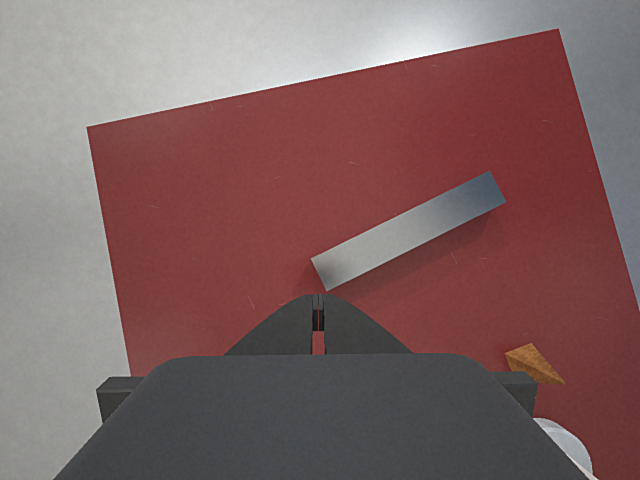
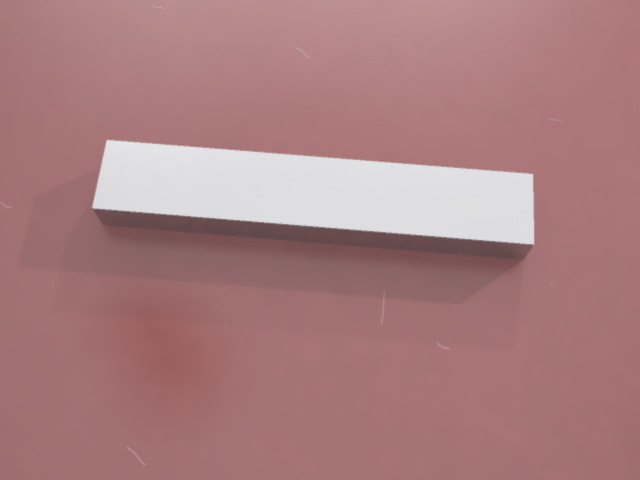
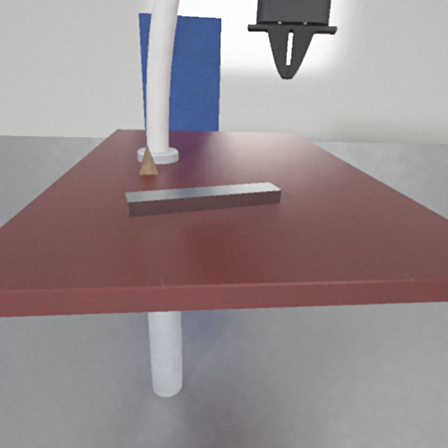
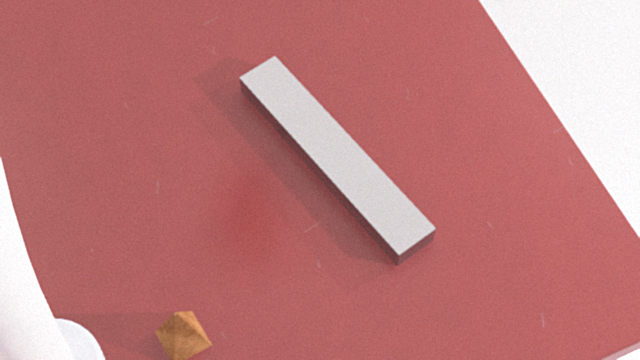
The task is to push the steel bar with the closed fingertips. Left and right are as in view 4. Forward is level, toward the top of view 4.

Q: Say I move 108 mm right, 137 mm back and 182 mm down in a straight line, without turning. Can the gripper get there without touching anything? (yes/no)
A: no
